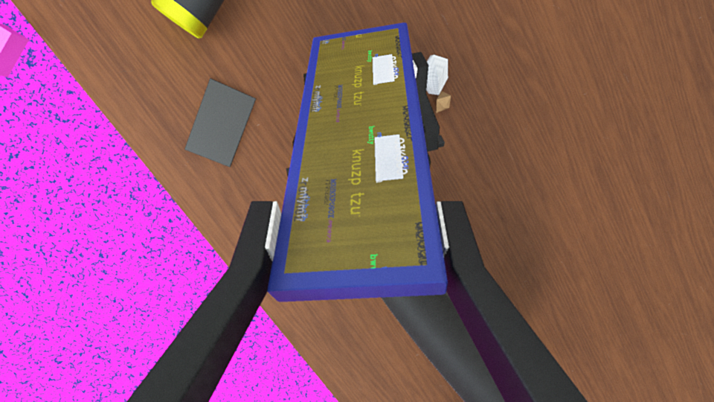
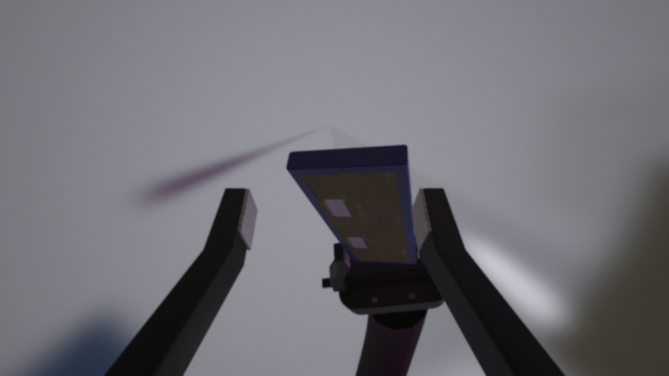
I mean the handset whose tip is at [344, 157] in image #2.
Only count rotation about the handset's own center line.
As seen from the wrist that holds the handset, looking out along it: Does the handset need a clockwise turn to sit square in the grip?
yes
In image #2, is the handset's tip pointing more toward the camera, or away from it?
toward
